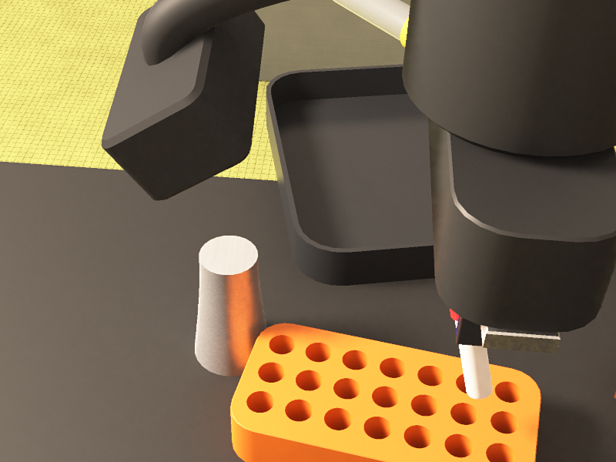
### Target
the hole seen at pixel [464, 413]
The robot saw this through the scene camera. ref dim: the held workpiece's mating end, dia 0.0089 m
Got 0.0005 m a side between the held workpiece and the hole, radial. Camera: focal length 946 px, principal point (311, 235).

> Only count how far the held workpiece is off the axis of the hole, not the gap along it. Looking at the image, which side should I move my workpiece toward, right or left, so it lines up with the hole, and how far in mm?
Left, 4 mm
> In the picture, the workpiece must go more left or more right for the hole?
More left
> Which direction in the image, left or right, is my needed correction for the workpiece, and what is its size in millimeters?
Left, 4 mm
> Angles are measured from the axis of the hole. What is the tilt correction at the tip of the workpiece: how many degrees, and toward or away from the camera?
13° away from the camera
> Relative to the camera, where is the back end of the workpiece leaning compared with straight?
Away from the camera
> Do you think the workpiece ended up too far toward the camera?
Yes
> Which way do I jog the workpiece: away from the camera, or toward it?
away
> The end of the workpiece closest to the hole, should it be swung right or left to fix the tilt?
It should be swung left.
